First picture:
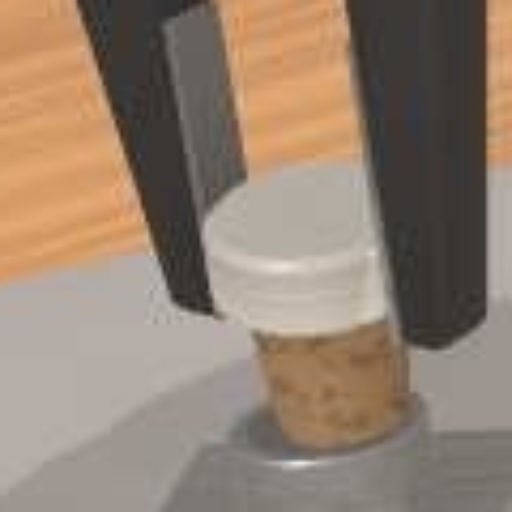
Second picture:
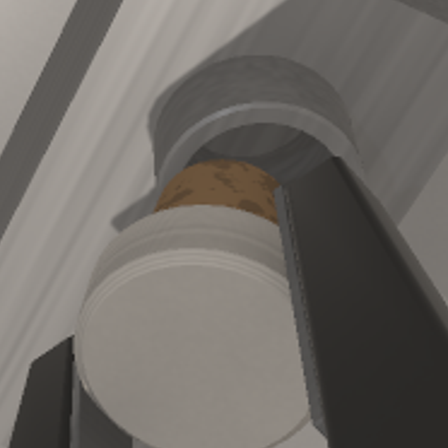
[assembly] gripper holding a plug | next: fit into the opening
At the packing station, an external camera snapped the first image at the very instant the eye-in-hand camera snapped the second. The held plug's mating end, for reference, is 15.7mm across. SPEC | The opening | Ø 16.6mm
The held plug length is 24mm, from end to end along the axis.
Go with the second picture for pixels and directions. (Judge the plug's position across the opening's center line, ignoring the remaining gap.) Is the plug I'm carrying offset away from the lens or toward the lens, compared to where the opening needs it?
It's offset away from the lens.

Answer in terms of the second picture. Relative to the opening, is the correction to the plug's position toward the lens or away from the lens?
Toward the lens

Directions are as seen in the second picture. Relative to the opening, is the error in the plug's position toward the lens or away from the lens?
Away from the lens

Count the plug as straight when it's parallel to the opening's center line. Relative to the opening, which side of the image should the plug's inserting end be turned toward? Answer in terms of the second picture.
Left

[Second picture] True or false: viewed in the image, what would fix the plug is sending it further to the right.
True

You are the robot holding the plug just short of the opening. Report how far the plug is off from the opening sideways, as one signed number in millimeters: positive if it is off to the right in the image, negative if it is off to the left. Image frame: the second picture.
-3.7 mm

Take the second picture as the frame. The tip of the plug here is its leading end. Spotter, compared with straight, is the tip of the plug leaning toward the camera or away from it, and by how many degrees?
Away from the camera, 2.2°

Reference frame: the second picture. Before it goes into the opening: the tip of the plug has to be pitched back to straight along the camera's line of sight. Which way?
Toward the lens
